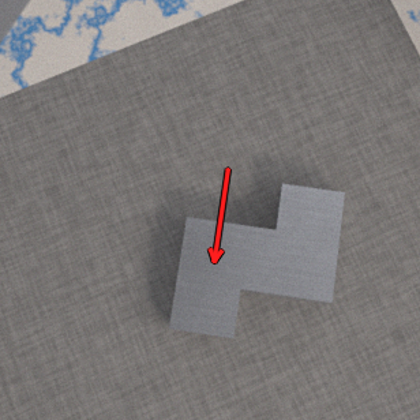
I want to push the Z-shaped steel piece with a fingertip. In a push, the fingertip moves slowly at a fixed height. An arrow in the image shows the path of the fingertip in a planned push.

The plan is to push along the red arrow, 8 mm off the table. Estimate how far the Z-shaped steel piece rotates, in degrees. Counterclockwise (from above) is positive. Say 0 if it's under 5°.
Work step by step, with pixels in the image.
The push goes from (228, 169) to (214, 261).
In the image, it goes mostly down.
The center of mass is at (257, 261).
The push's line passes left of the center of mass.
Pushing down, left of the center of mass, turns it counterclockwise.
Answer: 27
